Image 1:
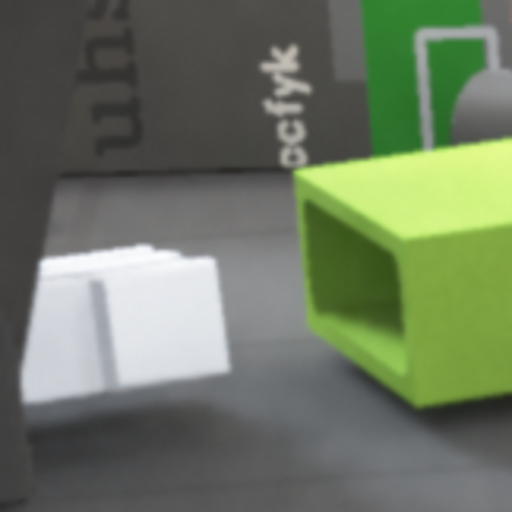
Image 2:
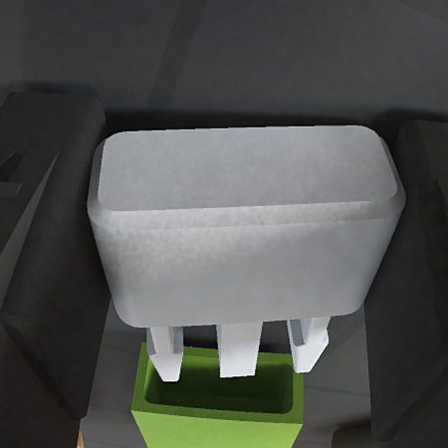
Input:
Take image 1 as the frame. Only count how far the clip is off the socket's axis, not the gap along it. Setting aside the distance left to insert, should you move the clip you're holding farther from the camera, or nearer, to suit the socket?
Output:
Nearer

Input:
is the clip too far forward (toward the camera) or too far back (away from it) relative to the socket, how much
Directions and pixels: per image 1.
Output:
too far back, 2.0 mm

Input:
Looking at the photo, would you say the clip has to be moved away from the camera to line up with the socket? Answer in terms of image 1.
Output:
No
